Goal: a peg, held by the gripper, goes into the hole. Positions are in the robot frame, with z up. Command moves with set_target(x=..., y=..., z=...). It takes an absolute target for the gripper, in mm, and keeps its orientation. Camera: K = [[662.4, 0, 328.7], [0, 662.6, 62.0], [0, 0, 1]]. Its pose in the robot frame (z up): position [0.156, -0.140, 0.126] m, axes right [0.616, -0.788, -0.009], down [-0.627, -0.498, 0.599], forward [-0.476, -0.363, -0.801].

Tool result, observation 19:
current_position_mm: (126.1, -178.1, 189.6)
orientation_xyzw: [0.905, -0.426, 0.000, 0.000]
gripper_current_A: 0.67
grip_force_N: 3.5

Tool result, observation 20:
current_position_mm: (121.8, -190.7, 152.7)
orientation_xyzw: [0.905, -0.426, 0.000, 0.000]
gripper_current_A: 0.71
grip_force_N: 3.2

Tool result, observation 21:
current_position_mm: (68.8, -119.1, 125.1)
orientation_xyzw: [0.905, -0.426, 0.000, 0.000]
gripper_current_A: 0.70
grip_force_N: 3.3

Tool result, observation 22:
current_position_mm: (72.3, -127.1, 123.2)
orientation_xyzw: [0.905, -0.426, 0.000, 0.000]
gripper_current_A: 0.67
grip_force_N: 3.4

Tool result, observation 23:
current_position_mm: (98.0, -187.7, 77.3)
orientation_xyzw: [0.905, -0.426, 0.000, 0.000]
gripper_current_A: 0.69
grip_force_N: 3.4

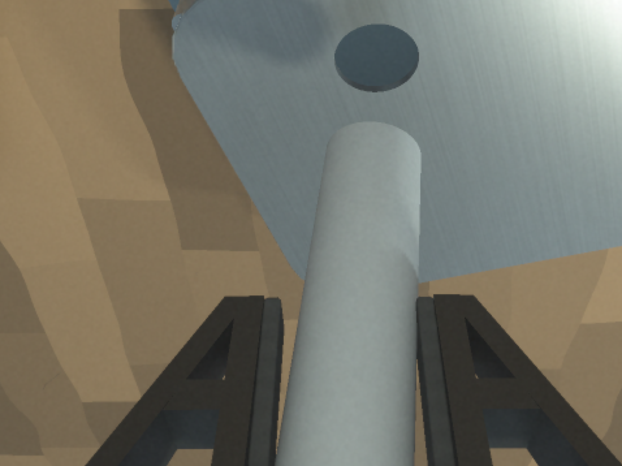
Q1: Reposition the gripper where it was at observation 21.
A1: set_target(x=68.8, y=-119.1, z=125.1)
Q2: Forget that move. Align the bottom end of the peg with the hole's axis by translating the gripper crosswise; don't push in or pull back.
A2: set_target(x=100.8, y=-187.3, z=77.3)
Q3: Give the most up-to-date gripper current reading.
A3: 0.69 A
